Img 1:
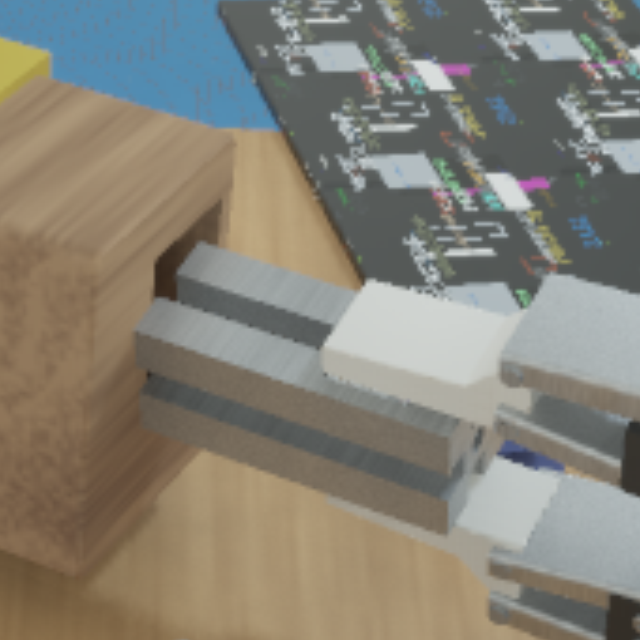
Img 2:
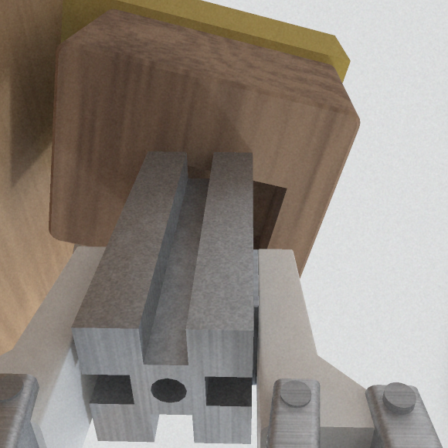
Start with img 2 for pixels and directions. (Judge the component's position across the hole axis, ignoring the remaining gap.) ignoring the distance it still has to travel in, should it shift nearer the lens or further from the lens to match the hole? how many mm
further from the lens, 7 mm
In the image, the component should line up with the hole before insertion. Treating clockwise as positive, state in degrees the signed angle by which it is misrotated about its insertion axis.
-13°
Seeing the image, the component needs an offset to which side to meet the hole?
The right
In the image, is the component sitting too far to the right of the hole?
No
